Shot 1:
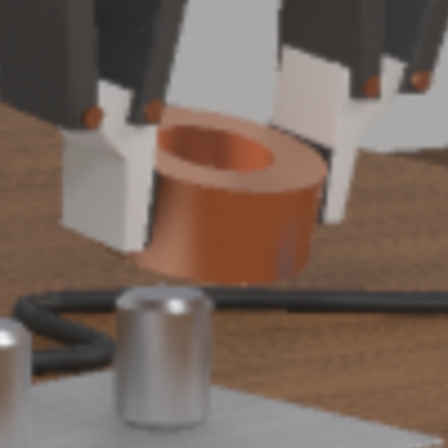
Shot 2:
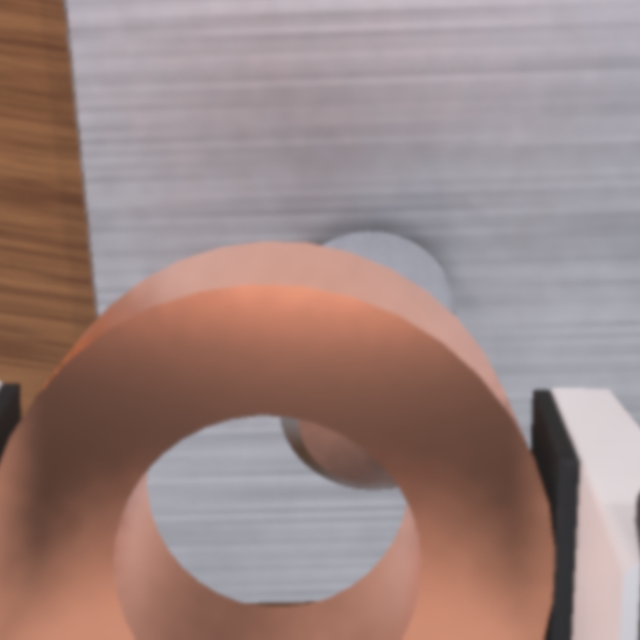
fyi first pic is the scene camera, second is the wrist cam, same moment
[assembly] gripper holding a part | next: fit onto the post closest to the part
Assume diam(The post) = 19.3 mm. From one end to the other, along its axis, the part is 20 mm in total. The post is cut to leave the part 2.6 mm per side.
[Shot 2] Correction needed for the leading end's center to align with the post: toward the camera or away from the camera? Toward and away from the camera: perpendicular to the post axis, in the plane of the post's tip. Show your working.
Shot 2: leading end at [277, 481], post at [374, 418]
Shot 1: leading end at [195, 240], post at [164, 292]
Let g be the gap along the axis, d the offset away from shot 2's camera, and s the offset to the right in shot 2
s ≈ -9.3 mm
In shot 2 it looks 5.4 mm out along the axis: 0.51 g + 0.86 d + 0.05 s = 5.4
In shot 1 it looks 10.6 mm out along the axis: 0.98 g + 0.14 d - 0.13 s = 10.6
Solving: g = 9.4 mm, d = 1.2 mm
Answer: Toward
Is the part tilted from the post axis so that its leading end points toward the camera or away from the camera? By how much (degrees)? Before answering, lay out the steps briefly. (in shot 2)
If it were straight, the part would be seen about 33° from end-on
It's seen about 20° from end-on
Its rear end leans 33 - 20 = 13° toward the camera, so its leading end points away from the camera
Answer: 13° away
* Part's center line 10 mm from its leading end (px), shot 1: [204, 194]
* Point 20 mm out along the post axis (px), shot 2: [379, 540]
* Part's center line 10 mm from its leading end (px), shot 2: [272, 520]
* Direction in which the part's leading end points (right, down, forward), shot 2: [0.01, -0.10, 0.99]
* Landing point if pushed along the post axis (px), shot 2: [281, 427]
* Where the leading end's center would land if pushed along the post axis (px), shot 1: [194, 286]
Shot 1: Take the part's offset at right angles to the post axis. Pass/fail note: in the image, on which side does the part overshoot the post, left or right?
Right
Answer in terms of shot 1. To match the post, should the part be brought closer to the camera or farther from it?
Closer
